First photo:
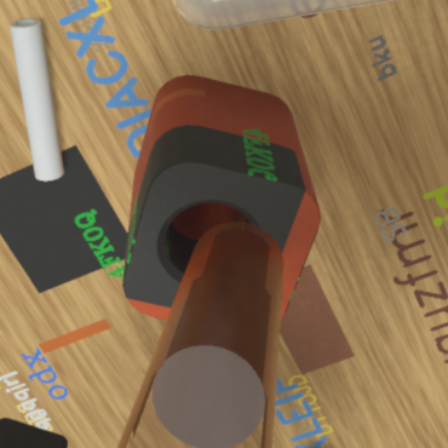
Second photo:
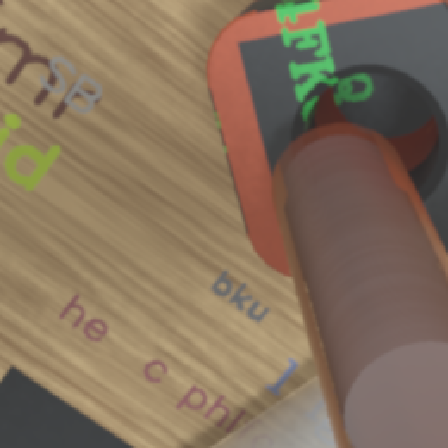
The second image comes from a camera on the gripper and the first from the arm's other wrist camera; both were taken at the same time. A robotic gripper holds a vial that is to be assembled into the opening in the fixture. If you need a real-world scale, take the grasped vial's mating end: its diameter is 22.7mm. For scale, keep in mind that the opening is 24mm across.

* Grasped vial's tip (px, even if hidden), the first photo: [237, 264]
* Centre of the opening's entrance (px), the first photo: [210, 246]
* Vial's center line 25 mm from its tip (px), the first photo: [229, 302]
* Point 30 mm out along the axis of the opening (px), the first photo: [214, 317]
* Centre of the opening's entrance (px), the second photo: [370, 144]
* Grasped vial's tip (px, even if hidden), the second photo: [338, 184]
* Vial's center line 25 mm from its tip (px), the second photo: [362, 250]
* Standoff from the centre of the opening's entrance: 11 mm
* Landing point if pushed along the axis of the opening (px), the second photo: [343, 167]
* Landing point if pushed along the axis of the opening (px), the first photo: [235, 241]
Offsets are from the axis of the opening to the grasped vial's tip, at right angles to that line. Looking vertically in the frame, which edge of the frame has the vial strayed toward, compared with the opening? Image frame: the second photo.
The bottom edge
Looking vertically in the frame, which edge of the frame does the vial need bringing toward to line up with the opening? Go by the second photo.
The top edge
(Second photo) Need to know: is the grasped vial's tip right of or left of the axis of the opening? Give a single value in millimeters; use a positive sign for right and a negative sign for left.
-5
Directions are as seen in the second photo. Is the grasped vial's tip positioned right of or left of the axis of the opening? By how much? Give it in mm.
5 mm left
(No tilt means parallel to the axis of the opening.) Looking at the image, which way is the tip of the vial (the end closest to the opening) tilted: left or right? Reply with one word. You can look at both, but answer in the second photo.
left
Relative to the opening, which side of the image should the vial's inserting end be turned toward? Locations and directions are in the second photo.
Right
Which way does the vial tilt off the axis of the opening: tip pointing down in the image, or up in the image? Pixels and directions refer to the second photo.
Up
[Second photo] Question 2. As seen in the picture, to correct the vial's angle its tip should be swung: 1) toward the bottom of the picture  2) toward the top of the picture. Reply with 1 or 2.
1
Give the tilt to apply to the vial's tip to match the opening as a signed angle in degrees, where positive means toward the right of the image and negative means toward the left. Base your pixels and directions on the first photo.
-7°
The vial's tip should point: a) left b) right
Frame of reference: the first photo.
a
